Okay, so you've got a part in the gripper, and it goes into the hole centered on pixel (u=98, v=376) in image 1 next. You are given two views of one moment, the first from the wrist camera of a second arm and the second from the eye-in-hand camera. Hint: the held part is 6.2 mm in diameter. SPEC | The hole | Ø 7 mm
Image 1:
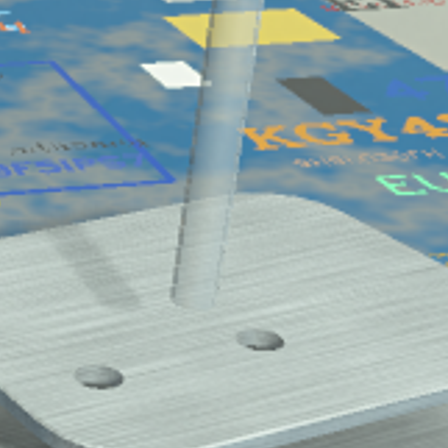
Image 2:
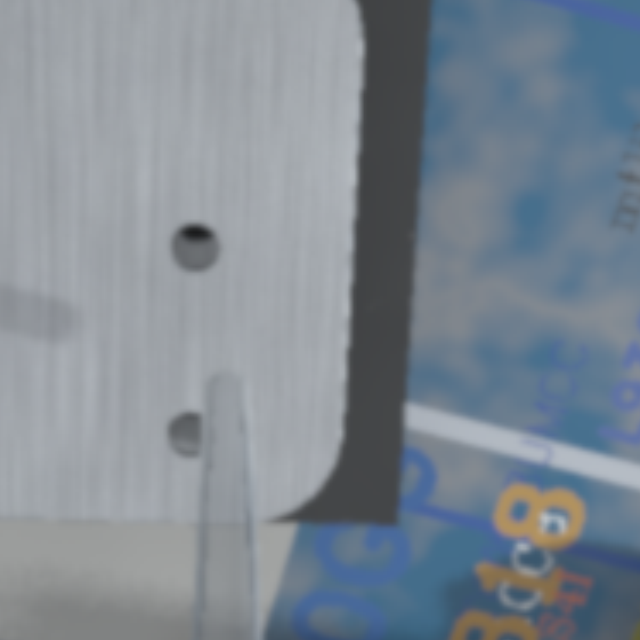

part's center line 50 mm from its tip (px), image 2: (227, 544)
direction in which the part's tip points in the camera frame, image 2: [-0.01, -0.24, 0.97]
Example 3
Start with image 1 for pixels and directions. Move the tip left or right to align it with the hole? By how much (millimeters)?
left, 11.6 mm
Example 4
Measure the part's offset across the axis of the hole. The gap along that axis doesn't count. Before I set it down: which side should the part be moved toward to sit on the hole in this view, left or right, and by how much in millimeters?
Left, 11.6 millimeters
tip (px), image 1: (193, 300)
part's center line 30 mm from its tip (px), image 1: (224, 91)
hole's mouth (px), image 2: (190, 435)
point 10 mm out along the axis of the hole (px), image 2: (188, 461)
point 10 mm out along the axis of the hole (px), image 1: (104, 313)
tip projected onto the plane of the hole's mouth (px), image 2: (226, 363)
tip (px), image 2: (226, 392)
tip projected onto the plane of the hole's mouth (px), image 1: (184, 377)
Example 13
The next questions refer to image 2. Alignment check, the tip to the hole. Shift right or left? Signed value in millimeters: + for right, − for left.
-4.8
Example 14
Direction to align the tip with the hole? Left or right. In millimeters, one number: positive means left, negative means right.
4.8
